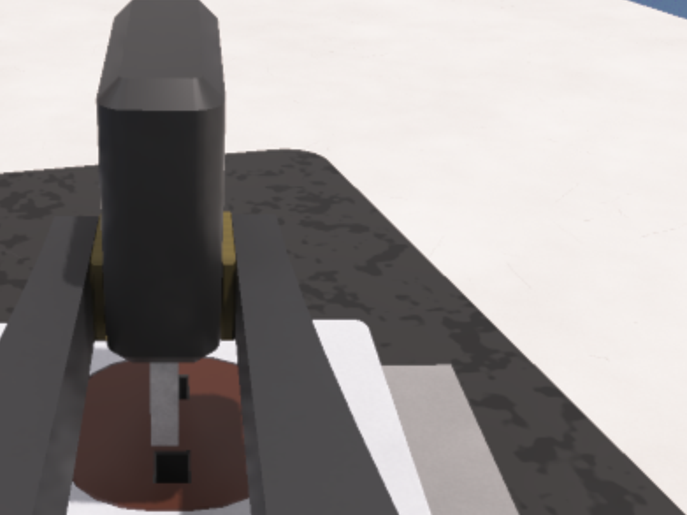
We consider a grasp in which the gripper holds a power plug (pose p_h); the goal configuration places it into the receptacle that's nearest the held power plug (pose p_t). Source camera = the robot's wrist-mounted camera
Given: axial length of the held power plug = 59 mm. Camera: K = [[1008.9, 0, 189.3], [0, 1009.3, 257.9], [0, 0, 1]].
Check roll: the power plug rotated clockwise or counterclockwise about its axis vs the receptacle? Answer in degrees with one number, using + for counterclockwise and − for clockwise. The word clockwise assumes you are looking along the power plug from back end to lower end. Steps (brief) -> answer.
Across its lower end, its midline runs from [153, 390] to [178, 390]
Matched to the receptacle, that would run from [153, 390] to [178, 390]
So it's rolled about 0°
So: 0
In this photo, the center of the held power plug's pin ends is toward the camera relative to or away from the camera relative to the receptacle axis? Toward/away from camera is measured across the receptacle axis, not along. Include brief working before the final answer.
Lower end at [166, 390], receptacle at [172, 424]
Gap along the axis ≈ 6.0 mm
Pushed straight in, it lands at [166, 421]
Its miss has a component of 3.3 px away from the camera
Scale that way ≈ 3.59 px/mm
Offset = 3.3 / 3.59 = 0.9 mm
So: away
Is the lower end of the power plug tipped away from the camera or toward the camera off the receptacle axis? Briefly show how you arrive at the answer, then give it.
Lower end at [166, 390]
50 mm back along its center line: [164, 97]
If it were straight, that would be at [161, 91]
The difference has a component of 5.4 px toward the camera
At about 2.15 px/mm, that's 5.4 / 2.15 = 2.5 mm
Its back end leans asin(2.5 / 50) = 3° that way, so its lower end points away from the camera
So: away
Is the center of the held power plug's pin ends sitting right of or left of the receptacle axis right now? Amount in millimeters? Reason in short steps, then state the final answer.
Lower end at [166, 390], receptacle at [172, 424]
Gap along the axis ≈ 6.0 mm
Pushed straight in, it lands at [166, 421]
Its miss has a component of 5.8 px left
Scale that way ≈ 6.09 px/mm
Offset = 5.8 / 6.09 = 1.0 mm
So: left, 1.0 mm
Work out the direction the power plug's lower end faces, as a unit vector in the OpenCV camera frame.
[-0.01, 0.87, 0.49]
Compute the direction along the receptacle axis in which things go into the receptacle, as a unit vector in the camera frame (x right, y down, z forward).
[0.00, 0.90, 0.44]
